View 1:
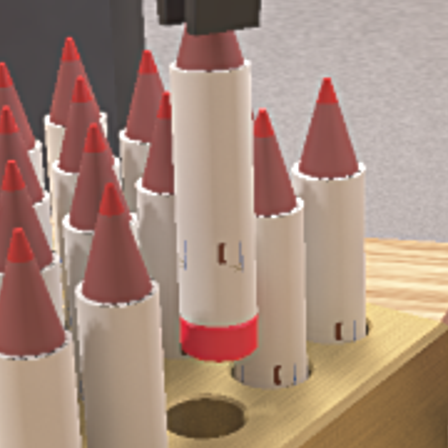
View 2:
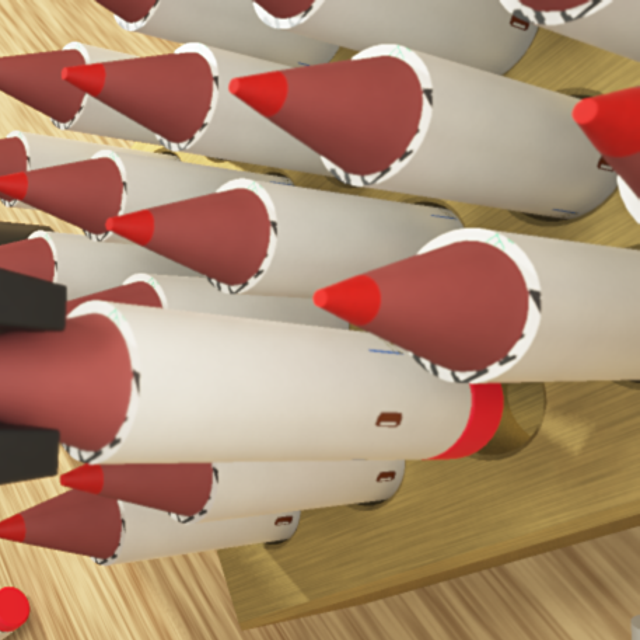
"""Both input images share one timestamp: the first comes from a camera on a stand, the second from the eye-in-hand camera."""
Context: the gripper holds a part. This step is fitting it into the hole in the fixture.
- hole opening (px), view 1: [203, 415]
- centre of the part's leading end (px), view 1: [219, 348]
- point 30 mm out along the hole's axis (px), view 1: [198, 302]
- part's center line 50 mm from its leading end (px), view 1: [212, 145]
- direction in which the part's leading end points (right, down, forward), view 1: [0.07, 0.96, 0.26]
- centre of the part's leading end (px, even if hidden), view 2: [448, 400]
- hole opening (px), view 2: [481, 396]
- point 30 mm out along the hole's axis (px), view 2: [364, 400]
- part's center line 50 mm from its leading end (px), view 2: [214, 388]
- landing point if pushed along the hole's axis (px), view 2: [510, 398]
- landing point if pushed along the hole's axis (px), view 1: [222, 410]
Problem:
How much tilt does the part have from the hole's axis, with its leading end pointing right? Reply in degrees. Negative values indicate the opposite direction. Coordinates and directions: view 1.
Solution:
-1
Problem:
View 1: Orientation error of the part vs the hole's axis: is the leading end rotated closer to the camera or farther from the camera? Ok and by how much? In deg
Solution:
closer, 4°
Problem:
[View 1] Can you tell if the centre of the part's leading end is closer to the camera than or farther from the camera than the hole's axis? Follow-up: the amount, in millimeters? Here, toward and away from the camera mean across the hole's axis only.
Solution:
farther, 2.3 mm
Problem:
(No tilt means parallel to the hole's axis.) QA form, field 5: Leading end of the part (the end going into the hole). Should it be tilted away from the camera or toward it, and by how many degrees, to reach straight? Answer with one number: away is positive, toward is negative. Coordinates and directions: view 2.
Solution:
-2°
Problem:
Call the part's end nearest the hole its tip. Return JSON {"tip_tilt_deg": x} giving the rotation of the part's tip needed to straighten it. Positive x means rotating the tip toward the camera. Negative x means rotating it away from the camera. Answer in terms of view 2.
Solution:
{"tip_tilt_deg": 2}
